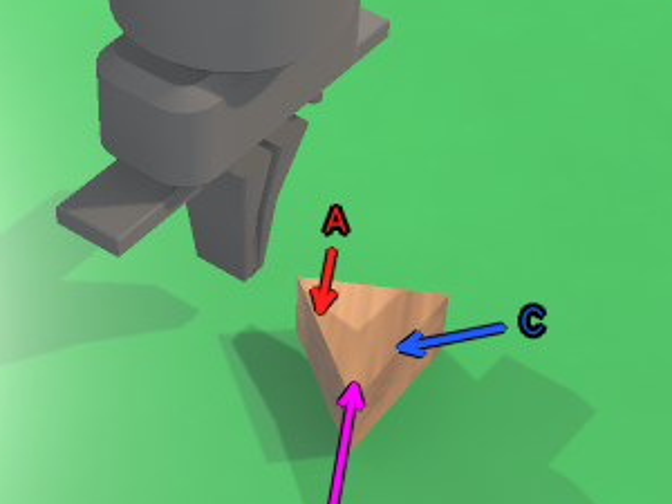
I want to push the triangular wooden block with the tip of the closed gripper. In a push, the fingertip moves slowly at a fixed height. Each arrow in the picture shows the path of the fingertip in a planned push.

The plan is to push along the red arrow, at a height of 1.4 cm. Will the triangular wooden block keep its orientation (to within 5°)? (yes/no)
no
